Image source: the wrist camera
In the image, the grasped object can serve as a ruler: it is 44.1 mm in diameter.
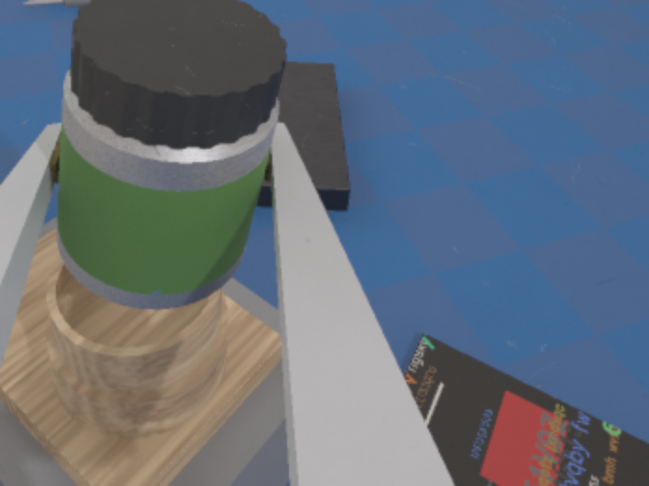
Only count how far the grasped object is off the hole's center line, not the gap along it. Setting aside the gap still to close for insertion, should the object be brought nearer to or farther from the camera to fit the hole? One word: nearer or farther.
farther

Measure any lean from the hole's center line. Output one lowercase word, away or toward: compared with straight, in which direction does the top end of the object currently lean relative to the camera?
toward

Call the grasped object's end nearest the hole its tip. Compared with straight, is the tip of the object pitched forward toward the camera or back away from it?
The tip is pitched back away from the camera.

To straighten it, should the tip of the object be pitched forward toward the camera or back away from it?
The tip should be pitched forward toward the camera.

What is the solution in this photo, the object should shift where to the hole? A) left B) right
A

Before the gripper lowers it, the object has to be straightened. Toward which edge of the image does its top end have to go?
Left
